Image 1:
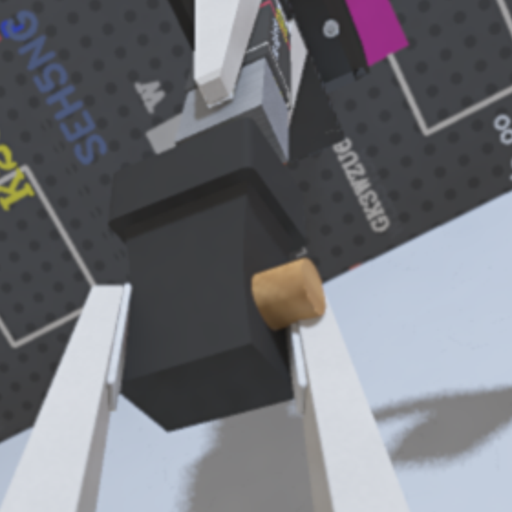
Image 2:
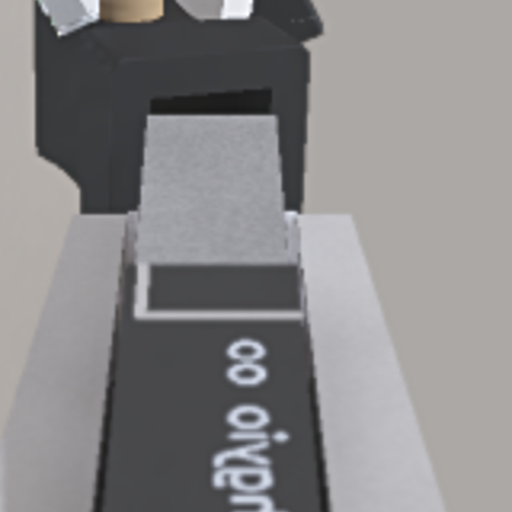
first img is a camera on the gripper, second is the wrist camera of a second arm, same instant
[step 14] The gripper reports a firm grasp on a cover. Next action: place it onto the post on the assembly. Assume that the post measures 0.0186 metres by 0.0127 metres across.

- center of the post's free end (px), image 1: [231, 151]
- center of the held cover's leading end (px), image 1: [209, 184]
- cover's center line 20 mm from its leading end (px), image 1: [207, 268]
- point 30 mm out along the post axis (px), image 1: [221, 221]
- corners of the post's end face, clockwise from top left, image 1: [174, 142], [261, 103], [288, 161], [202, 196]
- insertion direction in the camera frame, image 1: [0.09, -0.54, 0.83]
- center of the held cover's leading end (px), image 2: [210, 178]
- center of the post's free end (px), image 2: [211, 197]
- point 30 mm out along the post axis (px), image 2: [211, 77]
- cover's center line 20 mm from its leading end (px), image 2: [153, 121]
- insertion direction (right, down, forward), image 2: [0.00, 0.50, -0.87]
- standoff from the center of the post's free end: 11.4 mm
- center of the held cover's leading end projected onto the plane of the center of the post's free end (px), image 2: [209, 230]
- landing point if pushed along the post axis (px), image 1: [213, 160]
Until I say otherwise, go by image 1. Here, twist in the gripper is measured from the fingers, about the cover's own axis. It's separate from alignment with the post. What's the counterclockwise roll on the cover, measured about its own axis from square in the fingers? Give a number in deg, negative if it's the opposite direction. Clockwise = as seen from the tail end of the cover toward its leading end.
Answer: 30
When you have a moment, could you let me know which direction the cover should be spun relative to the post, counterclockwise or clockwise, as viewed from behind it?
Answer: Clockwise
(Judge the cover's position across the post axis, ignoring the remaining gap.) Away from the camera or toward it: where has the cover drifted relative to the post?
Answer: Away from it
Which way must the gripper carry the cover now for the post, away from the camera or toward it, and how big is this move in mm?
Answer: Toward the camera, 2.3 mm.
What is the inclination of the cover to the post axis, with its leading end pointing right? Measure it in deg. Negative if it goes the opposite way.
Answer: -6
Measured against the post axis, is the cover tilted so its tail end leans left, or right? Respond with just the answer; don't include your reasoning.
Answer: right
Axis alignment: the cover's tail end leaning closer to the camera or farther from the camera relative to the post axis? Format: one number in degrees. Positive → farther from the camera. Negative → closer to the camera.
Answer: 20
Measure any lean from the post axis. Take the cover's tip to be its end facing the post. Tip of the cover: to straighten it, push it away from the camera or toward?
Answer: Away
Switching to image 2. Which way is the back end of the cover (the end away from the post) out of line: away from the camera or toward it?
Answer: Away from the camera
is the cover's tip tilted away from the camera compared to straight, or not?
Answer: no
